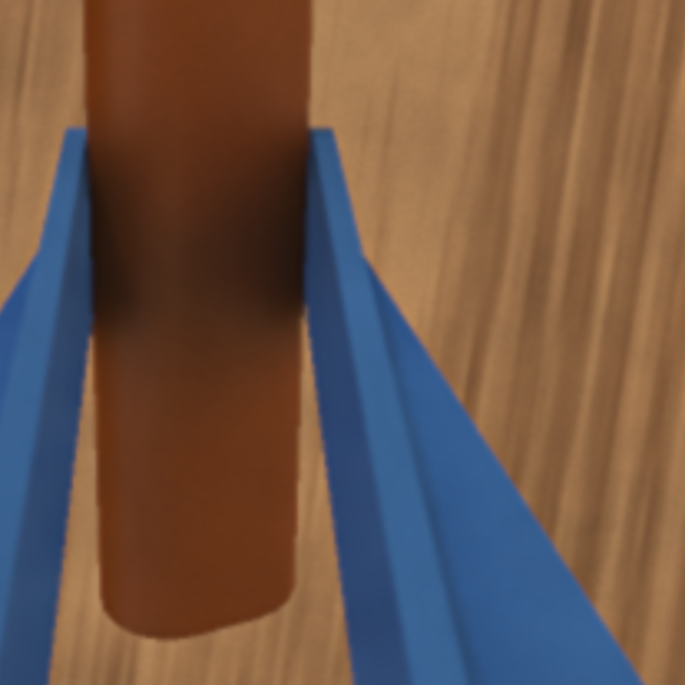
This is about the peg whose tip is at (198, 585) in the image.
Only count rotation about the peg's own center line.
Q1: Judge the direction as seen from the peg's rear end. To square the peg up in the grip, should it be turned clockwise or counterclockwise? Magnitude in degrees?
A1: clockwise, 22 degrees

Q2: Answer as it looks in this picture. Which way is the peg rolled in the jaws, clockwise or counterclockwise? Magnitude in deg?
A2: counterclockwise, 22 degrees

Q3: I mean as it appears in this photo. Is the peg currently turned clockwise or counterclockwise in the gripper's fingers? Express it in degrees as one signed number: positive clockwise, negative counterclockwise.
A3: -22
